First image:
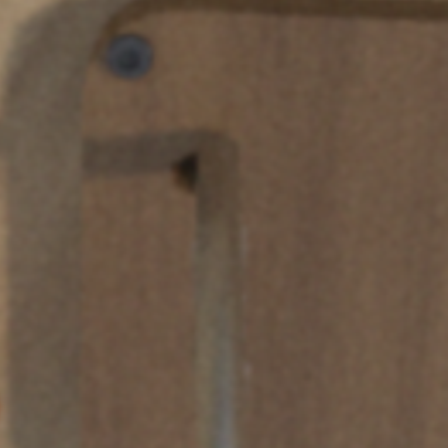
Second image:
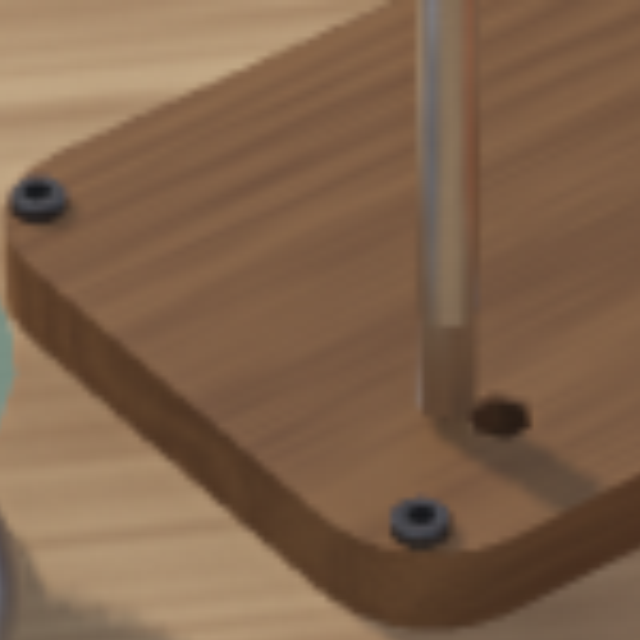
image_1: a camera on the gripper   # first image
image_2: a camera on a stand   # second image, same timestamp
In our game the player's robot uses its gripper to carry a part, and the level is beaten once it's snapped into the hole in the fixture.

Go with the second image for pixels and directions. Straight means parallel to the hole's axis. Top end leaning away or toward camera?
away

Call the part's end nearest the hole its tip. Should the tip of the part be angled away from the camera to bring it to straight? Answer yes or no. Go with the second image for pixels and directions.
yes

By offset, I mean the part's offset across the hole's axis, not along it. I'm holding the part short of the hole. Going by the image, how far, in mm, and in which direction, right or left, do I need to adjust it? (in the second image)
4.6 mm, right

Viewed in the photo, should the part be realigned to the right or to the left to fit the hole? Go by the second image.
Right

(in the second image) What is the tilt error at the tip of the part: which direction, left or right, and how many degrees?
Right, 2°

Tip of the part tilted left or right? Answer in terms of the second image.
Right

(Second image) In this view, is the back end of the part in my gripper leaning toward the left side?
Yes
